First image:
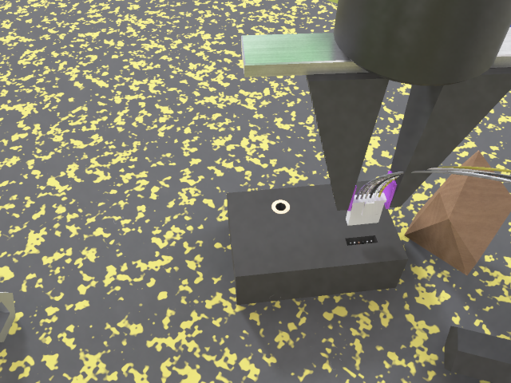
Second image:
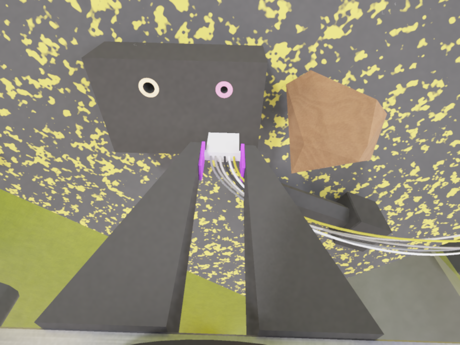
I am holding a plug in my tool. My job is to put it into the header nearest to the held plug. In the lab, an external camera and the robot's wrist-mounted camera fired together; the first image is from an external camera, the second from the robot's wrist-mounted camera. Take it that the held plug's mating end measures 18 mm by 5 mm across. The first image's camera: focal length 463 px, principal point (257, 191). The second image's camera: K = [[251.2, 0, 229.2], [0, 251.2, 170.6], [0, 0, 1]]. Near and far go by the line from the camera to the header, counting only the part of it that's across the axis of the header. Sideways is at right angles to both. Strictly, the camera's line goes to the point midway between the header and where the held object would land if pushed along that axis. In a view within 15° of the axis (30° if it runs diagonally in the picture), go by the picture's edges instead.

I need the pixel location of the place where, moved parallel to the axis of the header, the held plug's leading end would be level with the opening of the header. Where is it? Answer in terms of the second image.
(224, 127)
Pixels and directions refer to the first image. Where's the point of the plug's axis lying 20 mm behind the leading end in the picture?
(368, 197)
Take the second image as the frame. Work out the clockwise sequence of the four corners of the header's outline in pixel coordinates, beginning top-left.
(209, 132), (238, 132), (237, 139), (209, 138)
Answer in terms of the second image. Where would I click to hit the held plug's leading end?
(223, 136)
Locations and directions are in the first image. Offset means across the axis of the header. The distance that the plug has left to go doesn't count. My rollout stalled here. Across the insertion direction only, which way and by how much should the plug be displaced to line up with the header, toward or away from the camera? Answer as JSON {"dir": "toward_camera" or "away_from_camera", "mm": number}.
{"dir": "toward_camera", "mm": 5.8}
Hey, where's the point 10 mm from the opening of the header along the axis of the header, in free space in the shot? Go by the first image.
(364, 229)
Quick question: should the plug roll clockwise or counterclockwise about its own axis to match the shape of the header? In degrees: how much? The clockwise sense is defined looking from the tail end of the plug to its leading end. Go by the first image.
0°
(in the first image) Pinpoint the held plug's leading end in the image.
(361, 221)
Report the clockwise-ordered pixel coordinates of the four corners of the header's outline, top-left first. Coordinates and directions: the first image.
(345, 238), (375, 235), (378, 242), (347, 245)
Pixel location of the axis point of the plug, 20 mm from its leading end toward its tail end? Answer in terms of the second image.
(222, 156)
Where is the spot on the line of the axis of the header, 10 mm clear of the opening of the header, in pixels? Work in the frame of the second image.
(223, 144)
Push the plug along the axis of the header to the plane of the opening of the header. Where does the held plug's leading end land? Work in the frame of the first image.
(359, 231)
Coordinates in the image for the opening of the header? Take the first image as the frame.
(361, 240)
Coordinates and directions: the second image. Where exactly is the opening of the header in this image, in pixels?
(223, 135)
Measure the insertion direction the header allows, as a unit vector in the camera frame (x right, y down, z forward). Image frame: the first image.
[-0.01, 0.67, 0.74]
